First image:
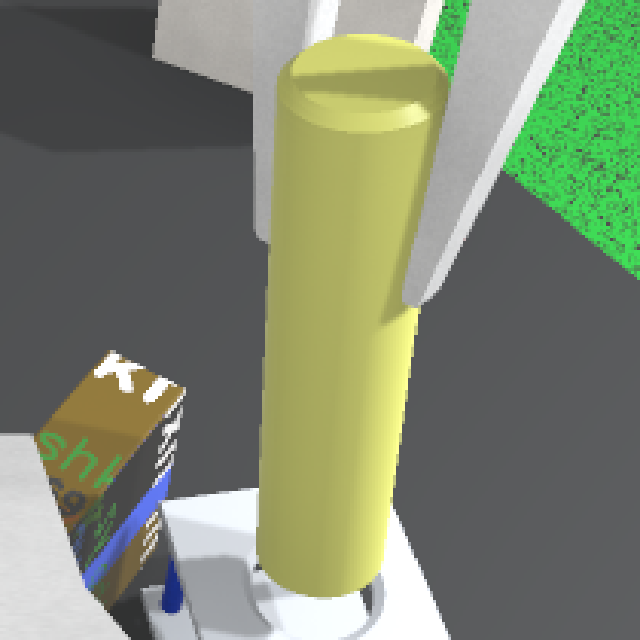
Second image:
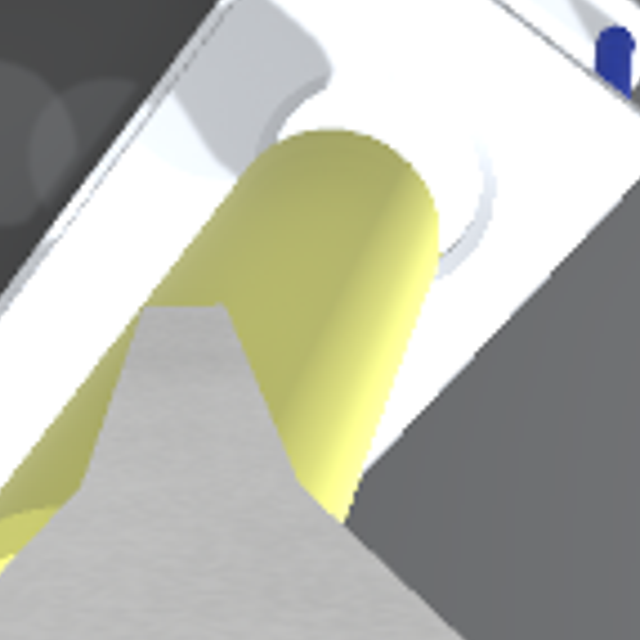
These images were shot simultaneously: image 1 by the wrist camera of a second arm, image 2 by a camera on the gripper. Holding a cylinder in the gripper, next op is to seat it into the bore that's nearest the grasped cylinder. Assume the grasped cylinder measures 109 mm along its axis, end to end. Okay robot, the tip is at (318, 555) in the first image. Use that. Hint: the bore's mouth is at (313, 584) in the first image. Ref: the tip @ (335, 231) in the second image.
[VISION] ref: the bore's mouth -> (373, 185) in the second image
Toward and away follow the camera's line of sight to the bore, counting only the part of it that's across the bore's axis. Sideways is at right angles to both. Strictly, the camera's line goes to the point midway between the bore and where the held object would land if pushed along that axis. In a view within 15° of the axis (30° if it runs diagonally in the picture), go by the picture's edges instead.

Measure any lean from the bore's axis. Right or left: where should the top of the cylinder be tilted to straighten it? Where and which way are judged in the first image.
right

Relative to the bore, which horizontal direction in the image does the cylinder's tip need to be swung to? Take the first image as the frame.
Left

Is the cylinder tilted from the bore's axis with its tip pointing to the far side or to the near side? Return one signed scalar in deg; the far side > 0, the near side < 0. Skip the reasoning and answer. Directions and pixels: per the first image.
-3

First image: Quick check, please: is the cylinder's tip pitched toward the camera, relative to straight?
Yes

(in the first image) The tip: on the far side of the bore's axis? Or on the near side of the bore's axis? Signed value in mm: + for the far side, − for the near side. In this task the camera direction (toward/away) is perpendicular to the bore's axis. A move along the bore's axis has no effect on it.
-2

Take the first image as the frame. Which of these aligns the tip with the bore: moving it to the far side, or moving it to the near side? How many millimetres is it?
2 mm to the far side
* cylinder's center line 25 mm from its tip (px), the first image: (326, 469)
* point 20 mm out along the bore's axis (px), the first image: (332, 528)
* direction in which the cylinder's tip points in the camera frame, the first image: [0.08, 0.68, 0.73]
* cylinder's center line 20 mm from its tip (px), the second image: (306, 284)
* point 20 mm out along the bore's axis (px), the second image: (348, 258)
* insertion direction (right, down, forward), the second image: [0.20, -0.51, 0.84]
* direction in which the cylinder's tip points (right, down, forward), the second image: [0.20, -0.37, 0.91]
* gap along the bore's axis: 13 mm
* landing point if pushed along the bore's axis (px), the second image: (352, 183)
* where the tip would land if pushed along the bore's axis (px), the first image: (306, 592)

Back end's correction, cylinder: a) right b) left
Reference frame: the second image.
a

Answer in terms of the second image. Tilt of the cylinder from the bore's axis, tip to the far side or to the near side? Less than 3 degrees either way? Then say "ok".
far side

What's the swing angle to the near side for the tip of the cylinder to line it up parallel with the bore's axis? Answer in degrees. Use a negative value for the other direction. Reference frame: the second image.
9
